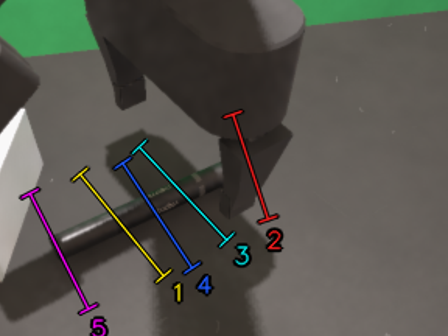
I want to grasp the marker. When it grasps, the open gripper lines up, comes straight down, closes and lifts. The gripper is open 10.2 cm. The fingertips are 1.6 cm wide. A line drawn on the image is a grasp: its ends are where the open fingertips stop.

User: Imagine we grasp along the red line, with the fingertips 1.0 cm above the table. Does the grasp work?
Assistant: No
